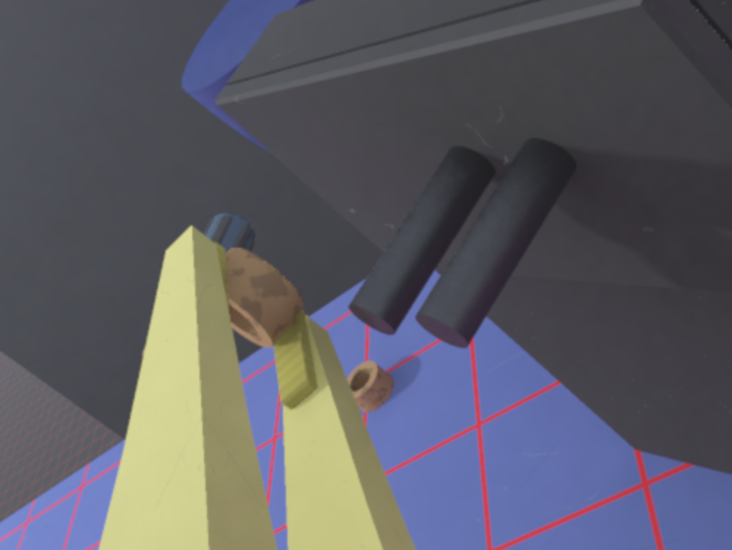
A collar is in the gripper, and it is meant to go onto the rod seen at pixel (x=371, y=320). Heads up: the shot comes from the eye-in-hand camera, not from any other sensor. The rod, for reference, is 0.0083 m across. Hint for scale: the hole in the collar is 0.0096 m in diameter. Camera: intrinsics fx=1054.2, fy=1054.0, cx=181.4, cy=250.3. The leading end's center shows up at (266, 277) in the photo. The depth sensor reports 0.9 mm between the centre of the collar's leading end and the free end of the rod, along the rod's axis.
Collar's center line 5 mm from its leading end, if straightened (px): (250, 302)

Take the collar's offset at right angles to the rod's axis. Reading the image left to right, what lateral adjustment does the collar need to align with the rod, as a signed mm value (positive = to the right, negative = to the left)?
+17.8 mm

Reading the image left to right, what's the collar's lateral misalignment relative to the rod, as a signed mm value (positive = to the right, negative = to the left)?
-17.8 mm

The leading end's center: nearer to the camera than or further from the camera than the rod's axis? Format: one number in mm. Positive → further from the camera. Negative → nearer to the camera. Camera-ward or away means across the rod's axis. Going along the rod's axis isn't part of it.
10.6

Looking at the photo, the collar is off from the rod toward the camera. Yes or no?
No

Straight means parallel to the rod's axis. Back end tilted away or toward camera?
toward

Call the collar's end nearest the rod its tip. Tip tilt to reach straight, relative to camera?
3° toward the camera.

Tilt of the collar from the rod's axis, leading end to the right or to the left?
Right

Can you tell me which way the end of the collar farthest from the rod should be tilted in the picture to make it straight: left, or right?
Right
